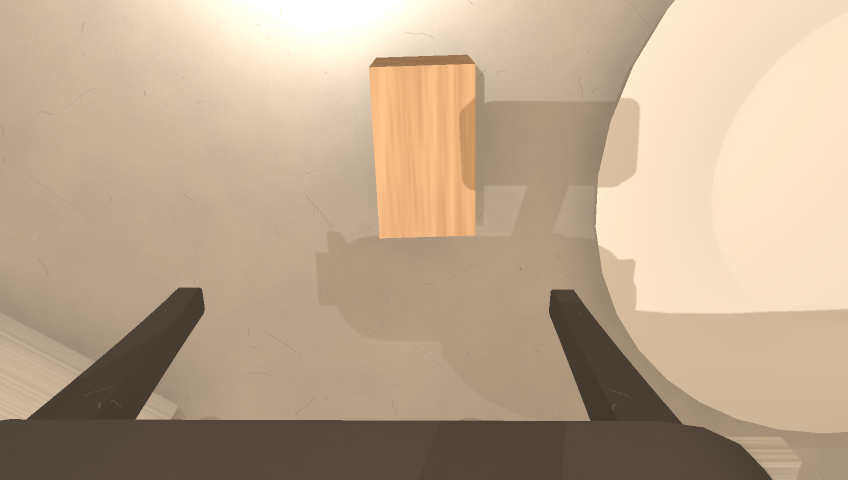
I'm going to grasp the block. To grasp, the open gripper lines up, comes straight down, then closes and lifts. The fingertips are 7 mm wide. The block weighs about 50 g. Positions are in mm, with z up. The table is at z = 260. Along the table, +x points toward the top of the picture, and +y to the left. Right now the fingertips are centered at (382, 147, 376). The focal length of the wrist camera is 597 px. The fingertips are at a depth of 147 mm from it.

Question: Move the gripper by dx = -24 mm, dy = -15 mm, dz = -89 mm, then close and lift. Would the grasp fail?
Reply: Yes
